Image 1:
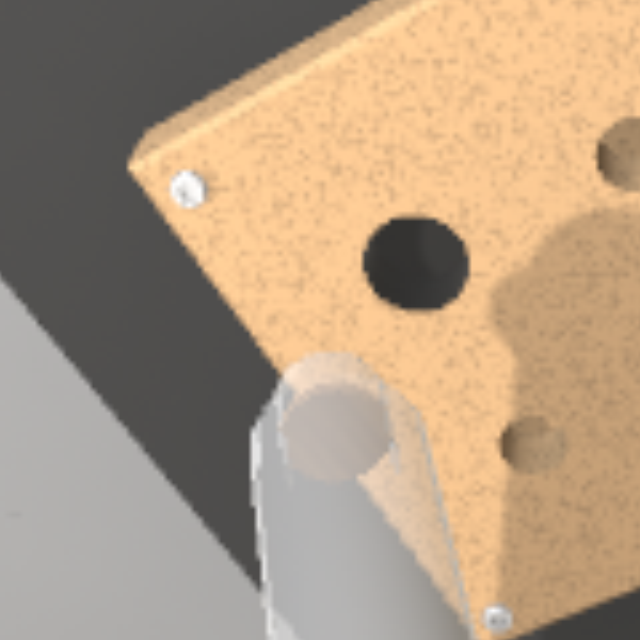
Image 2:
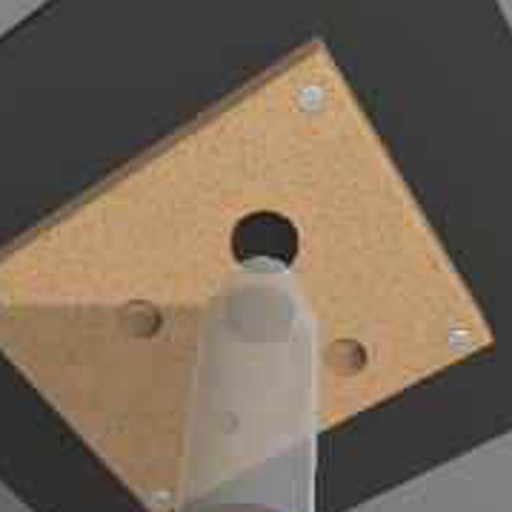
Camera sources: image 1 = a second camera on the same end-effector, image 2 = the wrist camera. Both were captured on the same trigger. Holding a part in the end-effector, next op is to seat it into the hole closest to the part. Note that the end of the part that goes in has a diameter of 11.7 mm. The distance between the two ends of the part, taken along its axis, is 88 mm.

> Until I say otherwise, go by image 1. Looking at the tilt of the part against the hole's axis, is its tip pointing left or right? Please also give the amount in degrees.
13° left
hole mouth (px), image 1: (416,264)
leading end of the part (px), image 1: (329,394)
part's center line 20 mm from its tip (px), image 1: (349,509)
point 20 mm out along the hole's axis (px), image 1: (401,346)
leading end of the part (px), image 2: (262,284)
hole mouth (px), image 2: (264,243)
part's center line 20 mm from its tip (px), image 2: (256,371)
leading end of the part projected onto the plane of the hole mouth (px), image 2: (264,209)
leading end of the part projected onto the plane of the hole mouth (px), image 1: (361,261)
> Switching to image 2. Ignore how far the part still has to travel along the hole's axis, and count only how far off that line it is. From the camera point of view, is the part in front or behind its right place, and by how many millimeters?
In front, 6.9 mm
